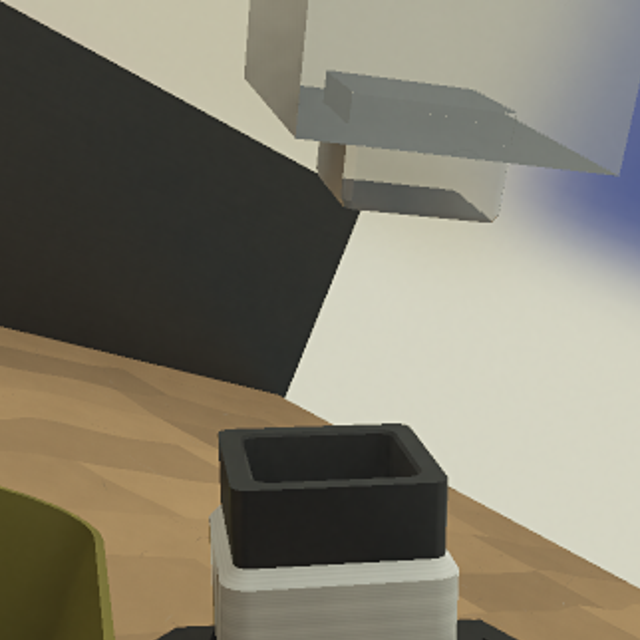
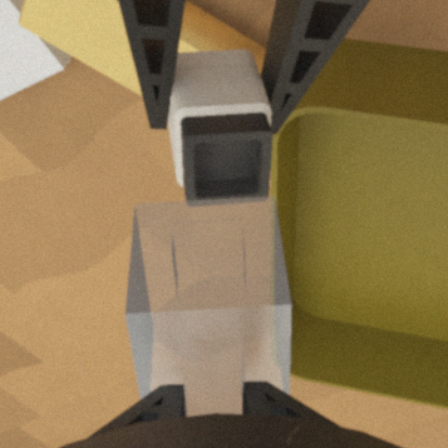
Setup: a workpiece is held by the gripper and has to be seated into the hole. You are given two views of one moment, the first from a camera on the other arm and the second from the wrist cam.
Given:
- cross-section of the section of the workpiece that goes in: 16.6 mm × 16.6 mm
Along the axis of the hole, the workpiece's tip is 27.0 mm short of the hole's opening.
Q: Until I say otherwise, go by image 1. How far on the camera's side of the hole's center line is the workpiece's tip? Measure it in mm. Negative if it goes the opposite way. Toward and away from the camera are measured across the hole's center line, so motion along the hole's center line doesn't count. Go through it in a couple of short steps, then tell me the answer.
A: Image 1: tip at [403, 198], hole at [327, 454]
Image 2: tip at [209, 247], hole at [228, 170]
Let g be the gap along the axis, d the offset away from image 1's camera, and s the offset to the right in image 1
s ≈ 8.1 mm
In image 1 it looks 26.8 mm out along the axis: 0.96 g + 0.29 d - 0.01 s = 26.8
In image 2 it looks 16.9 mm out along the axis: 0.61 g + 0.74 d - 0.28 s = 16.9
Solving: g = 26.9 mm, d = 3.8 mm
So: -3.8

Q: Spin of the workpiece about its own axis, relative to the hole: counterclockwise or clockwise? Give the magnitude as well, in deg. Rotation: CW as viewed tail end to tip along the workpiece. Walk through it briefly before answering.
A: Across its tip, its midline runs from [330, 191] to [474, 206]
Matched to the hole, that would run from [330, 190] to [475, 206]
So it's rolled about 2° counterclockwise
So: 2° counterclockwise

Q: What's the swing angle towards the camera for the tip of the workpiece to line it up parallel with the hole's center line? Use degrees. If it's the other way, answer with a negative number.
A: 6

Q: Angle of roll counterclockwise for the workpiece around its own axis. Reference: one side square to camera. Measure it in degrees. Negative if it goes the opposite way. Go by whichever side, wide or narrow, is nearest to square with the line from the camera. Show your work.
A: Across its tip, its midline runs from [330, 191] to [474, 206]
Square to the camera, that would run from [329, 187] to [477, 210]
So it's rolled about 15° counterclockwise
So: 15

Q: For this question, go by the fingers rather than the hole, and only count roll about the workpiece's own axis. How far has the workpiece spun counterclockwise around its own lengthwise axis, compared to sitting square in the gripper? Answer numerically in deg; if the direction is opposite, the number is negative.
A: 2

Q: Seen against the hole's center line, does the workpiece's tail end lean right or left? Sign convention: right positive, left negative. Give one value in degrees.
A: 7
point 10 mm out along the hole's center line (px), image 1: [327, 365]
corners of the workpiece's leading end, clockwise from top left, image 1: [317, 175], [454, 190], [495, 223], [345, 208]
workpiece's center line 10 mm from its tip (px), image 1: [417, 97]
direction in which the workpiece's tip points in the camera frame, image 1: [-0.15, 0.86, 0.48]
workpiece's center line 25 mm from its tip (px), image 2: [211, 315]
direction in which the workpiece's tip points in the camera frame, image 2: [-0.07, -0.68, 0.73]
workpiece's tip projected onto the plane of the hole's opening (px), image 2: [196, 178]
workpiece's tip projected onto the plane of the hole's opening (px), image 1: [398, 446]
